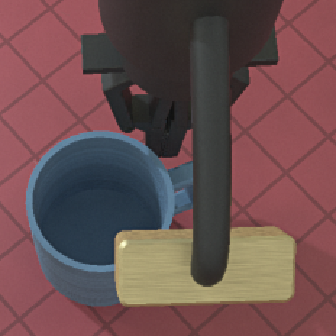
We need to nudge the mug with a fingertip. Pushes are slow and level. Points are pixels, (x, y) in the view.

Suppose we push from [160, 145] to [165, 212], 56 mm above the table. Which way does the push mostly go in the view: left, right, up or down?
down

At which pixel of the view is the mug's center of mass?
[109, 223]

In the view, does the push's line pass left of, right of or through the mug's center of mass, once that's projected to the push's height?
Right of it

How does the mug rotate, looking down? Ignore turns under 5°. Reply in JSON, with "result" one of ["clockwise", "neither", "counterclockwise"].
{"result": "clockwise"}
